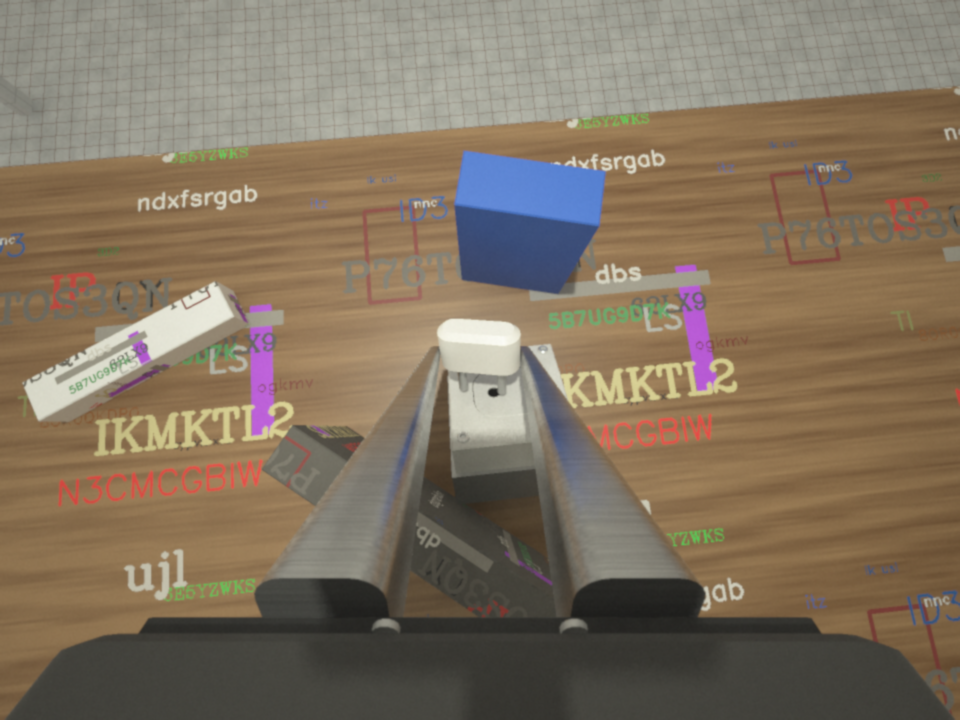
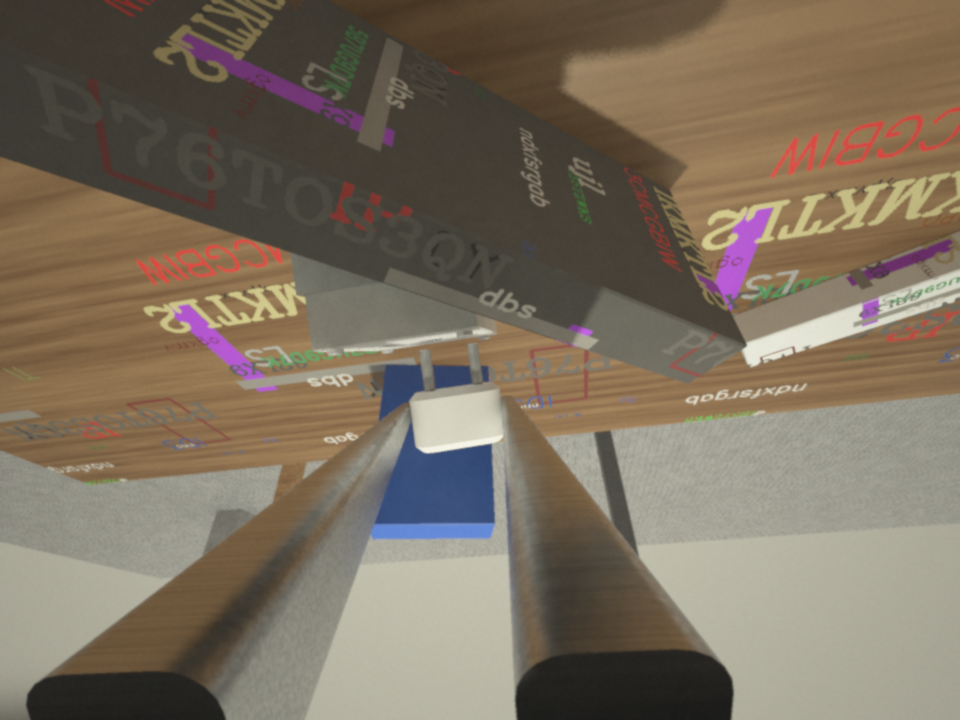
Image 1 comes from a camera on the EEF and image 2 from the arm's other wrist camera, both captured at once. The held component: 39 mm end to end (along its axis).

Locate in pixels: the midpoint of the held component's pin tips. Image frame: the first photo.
(482, 390)
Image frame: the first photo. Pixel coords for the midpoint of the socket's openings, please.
(512, 390)
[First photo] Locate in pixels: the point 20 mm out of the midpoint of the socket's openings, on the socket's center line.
(512, 361)
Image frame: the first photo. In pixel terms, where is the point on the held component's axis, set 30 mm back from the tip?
(479, 344)
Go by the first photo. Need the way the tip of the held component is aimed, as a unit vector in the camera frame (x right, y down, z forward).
[0.06, 0.72, 0.69]
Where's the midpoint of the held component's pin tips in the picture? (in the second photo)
(448, 346)
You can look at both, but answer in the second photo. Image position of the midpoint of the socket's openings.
(411, 342)
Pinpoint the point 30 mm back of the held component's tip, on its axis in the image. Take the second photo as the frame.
(458, 421)
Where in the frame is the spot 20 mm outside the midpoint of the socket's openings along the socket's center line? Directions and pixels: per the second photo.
(418, 392)
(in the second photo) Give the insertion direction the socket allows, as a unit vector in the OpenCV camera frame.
[-0.13, -0.99, -0.01]
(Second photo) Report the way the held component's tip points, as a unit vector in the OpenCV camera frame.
[-0.13, -0.99, -0.01]
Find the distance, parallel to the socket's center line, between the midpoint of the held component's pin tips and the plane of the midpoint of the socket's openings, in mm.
3.5 mm
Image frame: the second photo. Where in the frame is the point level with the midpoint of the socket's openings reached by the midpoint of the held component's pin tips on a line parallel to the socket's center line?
(447, 337)
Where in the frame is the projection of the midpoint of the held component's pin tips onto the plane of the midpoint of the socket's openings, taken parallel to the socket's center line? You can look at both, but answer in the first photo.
(483, 394)
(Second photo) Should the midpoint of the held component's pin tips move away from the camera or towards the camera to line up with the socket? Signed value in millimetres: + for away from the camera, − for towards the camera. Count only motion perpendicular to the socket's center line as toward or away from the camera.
+4.6
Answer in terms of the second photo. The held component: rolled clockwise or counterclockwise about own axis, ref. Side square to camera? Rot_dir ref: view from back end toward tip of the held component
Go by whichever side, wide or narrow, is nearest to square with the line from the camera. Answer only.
clockwise
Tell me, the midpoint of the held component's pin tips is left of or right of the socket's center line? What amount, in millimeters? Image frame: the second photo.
right, 14.2 mm
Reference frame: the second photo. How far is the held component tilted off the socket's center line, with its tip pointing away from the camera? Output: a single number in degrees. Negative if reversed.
0.0
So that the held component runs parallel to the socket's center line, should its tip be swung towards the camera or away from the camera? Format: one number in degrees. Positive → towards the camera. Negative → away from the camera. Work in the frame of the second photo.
0.0
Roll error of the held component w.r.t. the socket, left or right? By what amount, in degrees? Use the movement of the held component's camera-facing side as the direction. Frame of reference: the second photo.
right, 14.9°
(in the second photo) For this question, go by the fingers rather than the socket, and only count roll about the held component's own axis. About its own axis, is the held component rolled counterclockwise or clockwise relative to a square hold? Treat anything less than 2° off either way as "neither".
clockwise
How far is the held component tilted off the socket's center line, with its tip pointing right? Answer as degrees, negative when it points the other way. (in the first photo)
0.0
